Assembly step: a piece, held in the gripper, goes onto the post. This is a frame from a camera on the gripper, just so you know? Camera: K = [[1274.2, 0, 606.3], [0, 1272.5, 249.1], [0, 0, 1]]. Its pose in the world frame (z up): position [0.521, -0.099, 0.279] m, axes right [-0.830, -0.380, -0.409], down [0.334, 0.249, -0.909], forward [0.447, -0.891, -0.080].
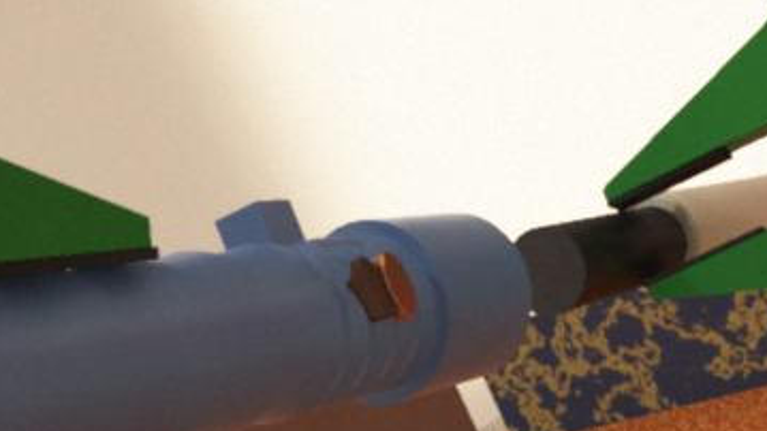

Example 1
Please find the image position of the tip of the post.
[544, 271]

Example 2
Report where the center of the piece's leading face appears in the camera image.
[460, 295]

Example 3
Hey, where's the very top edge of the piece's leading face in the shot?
[441, 214]

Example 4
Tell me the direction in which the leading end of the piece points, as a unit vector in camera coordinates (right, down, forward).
[0.45, -0.07, 0.89]

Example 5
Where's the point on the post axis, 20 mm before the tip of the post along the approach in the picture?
[465, 291]

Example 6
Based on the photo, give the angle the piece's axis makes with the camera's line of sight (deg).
34 degrees

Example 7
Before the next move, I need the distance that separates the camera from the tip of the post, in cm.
17.2 cm

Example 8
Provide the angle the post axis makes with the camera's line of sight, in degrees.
30 degrees

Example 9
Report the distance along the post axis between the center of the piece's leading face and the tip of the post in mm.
25 mm

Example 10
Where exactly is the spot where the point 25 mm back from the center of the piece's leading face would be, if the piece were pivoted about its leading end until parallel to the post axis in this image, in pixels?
[324, 330]

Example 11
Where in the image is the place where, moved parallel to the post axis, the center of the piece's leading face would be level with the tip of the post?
[560, 270]

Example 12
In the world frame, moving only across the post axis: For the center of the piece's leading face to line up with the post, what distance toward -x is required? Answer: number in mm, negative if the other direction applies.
-2

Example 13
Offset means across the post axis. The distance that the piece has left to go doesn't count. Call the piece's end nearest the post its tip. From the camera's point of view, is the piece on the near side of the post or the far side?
The near side.

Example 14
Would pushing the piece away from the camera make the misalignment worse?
No

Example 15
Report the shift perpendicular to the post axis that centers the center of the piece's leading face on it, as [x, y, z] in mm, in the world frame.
[2.3, -0.1, 0.6]

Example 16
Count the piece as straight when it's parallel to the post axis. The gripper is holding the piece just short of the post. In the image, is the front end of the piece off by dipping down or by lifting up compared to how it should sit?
down

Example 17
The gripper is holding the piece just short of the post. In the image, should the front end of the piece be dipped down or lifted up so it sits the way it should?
up

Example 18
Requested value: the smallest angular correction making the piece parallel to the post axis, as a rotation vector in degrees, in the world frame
[-2, 0, 0]

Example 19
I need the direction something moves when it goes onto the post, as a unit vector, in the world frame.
[0.00, -0.99, -0.15]

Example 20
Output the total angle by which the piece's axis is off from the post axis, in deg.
2 degrees

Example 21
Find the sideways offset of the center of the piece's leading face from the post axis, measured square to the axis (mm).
2 mm
